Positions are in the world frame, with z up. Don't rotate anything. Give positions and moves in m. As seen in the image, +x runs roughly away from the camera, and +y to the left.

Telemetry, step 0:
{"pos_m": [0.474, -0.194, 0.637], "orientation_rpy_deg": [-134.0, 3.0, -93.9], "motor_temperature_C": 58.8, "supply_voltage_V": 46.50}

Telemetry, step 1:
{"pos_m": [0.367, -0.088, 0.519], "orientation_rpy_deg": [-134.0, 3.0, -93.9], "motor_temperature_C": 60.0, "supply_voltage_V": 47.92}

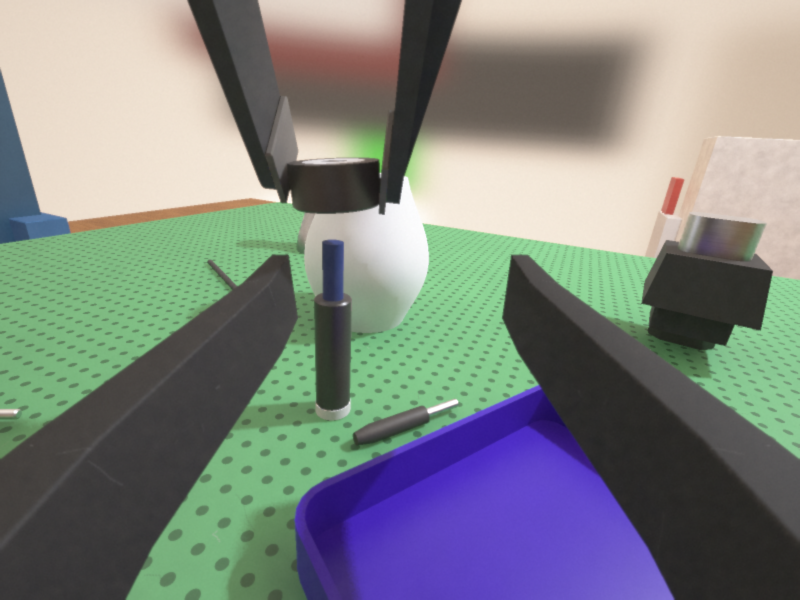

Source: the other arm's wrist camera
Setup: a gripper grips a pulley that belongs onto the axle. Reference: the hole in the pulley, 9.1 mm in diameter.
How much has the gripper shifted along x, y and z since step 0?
[-0.107, 0.106, -0.118]
